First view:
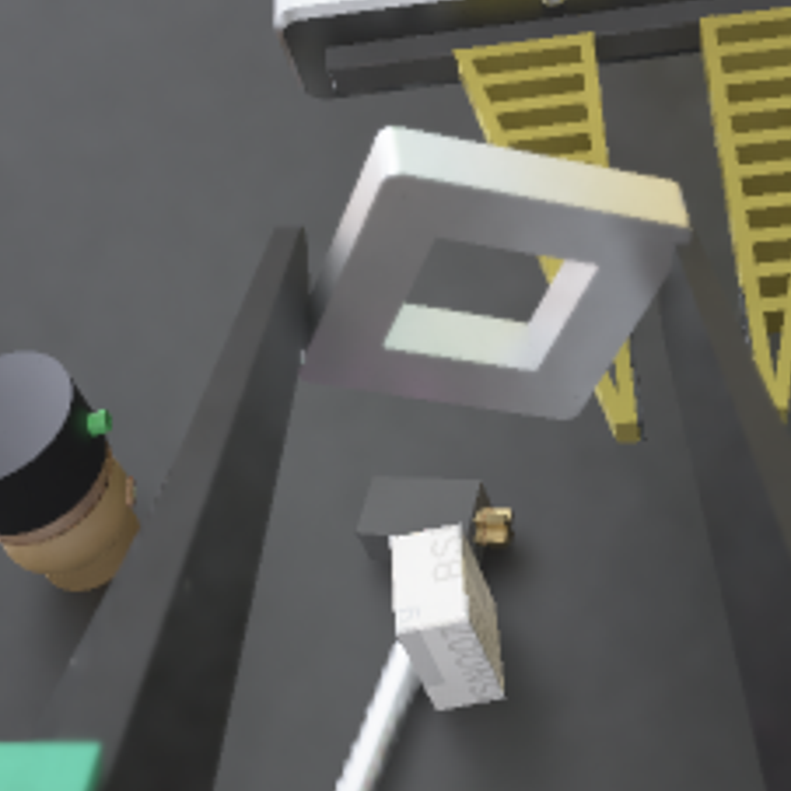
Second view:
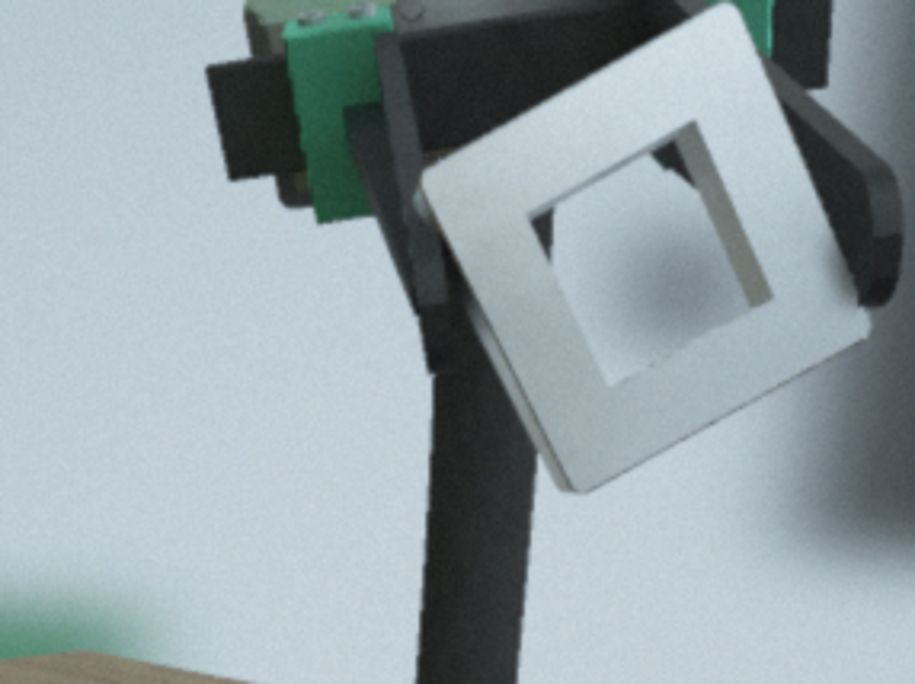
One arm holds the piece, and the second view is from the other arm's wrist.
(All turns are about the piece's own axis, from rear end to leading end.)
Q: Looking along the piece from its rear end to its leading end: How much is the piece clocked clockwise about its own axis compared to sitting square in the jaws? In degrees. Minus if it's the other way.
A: 20
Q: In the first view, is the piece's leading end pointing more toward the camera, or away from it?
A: Away
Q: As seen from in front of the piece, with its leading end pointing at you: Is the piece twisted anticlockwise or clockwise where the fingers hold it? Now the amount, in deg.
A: 20 degrees anticlockwise
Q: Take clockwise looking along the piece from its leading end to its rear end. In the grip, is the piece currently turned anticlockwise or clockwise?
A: Anticlockwise
